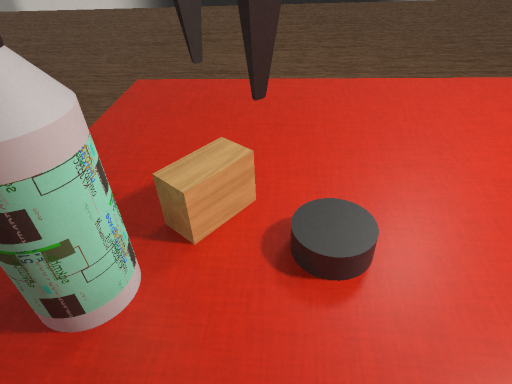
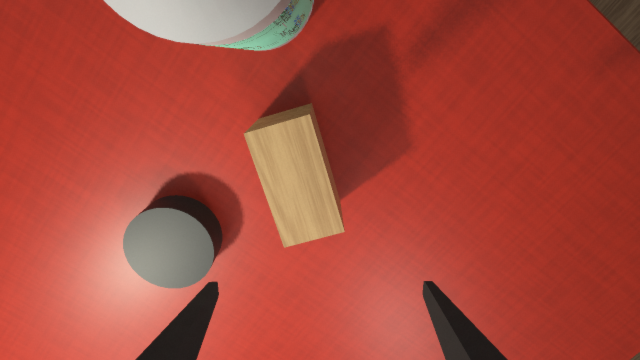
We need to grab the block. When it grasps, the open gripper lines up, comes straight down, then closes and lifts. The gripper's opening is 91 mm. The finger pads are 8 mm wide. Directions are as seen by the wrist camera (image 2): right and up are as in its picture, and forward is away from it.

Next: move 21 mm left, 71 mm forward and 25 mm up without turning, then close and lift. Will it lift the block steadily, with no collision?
Yes.

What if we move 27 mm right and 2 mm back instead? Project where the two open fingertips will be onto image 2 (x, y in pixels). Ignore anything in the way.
(278, 289) and (485, 288)

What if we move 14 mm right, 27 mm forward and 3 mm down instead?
(259, 278) and (435, 278)
